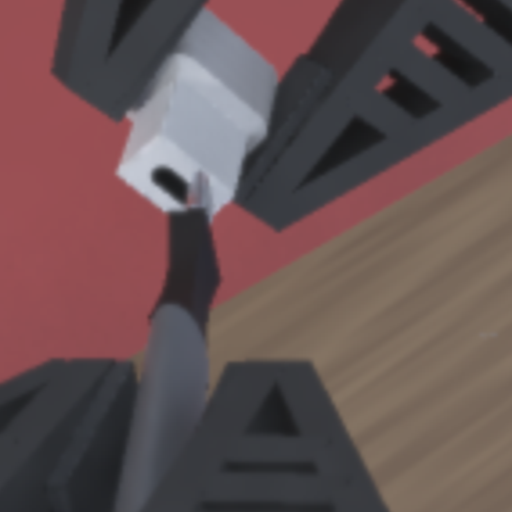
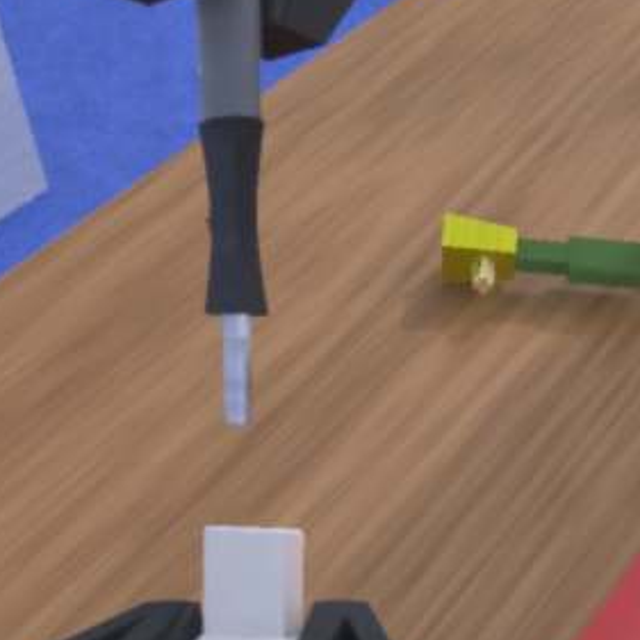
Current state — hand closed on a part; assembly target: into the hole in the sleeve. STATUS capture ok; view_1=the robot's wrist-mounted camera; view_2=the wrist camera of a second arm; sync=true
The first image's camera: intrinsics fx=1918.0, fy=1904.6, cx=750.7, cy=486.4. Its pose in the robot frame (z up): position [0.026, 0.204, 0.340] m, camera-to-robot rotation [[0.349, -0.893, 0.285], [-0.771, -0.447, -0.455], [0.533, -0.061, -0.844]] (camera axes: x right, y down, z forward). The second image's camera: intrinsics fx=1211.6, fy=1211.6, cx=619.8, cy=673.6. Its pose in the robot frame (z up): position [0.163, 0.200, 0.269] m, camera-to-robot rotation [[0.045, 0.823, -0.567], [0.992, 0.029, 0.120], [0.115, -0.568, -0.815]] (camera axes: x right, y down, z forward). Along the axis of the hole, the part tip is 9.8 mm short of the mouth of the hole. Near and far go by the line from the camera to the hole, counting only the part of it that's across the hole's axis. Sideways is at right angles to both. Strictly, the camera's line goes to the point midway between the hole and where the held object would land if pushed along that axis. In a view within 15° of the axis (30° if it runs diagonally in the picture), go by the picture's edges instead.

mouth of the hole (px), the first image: (175, 186)
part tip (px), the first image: (202, 190)
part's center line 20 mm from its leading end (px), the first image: (185, 308)
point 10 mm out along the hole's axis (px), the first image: (157, 247)
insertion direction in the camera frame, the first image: [-0.08, -0.64, 0.77]
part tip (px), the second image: (239, 423)
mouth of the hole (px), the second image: (254, 527)
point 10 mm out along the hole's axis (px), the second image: (255, 428)
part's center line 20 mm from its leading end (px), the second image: (233, 201)
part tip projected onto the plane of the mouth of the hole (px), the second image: (238, 526)
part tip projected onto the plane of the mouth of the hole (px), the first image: (218, 132)
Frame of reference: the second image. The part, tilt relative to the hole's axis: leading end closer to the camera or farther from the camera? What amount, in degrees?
6.7° farther
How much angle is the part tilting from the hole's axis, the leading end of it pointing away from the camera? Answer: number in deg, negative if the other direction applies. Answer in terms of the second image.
+6.7
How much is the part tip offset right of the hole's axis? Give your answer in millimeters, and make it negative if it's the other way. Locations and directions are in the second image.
-1.5
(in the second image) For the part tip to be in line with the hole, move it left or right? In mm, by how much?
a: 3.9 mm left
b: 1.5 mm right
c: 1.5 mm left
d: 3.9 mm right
b
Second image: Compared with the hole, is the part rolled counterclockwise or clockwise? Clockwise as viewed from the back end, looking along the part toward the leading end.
clockwise
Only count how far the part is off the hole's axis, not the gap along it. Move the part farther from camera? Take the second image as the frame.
Yes
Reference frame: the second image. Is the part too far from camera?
No
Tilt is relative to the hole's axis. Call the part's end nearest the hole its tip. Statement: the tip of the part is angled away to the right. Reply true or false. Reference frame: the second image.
true
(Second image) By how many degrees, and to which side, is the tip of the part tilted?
2.0° to the right
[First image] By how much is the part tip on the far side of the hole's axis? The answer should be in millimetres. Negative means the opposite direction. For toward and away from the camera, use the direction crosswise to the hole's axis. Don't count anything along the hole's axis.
-6.5
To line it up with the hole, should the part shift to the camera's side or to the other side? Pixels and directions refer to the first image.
the other side
